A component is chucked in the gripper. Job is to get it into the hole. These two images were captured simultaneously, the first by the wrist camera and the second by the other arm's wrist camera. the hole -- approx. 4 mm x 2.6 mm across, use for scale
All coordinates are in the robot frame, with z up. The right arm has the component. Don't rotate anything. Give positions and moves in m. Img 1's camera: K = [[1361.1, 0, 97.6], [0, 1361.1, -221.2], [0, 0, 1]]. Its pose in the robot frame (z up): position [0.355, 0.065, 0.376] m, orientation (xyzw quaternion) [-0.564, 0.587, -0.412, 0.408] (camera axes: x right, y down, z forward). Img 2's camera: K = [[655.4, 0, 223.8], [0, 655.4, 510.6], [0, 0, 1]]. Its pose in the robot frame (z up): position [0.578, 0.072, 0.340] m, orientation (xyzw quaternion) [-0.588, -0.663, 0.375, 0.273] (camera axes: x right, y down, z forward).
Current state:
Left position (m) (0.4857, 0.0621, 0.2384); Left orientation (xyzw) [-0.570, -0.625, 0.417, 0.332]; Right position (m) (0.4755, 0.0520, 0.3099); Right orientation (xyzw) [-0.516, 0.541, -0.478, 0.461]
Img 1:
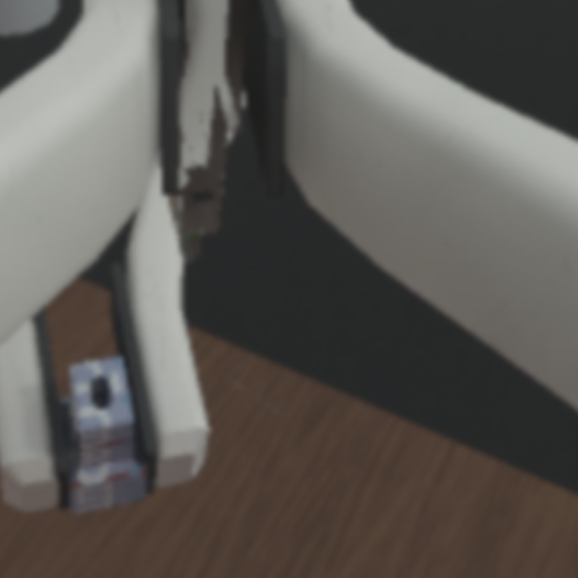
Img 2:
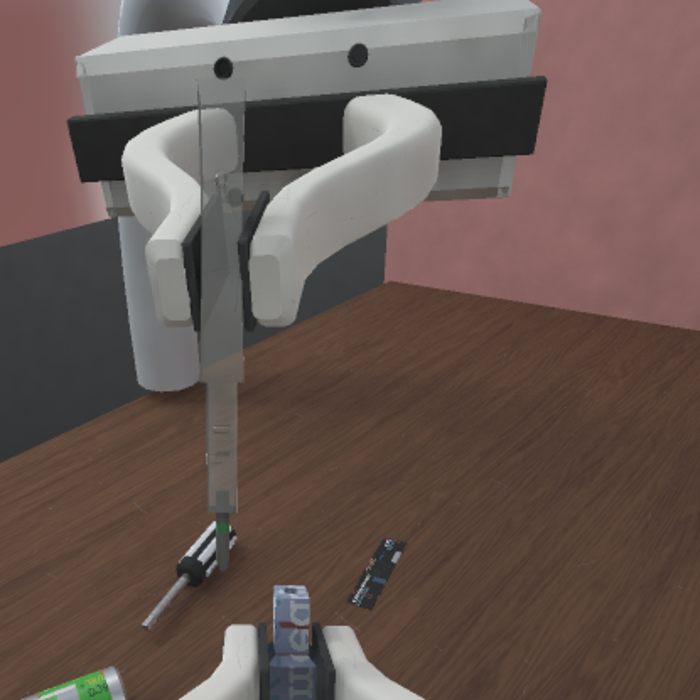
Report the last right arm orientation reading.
[-0.516, 0.541, -0.478, 0.461]

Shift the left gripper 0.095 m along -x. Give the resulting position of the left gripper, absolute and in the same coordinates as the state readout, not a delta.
(0.3907, 0.0621, 0.2384)
